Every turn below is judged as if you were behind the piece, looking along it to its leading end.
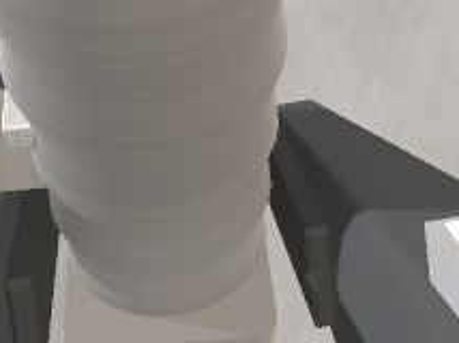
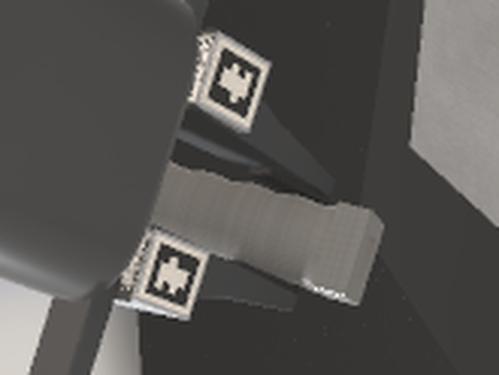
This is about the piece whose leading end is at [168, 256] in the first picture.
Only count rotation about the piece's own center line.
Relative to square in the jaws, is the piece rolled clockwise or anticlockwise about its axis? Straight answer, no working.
Clockwise
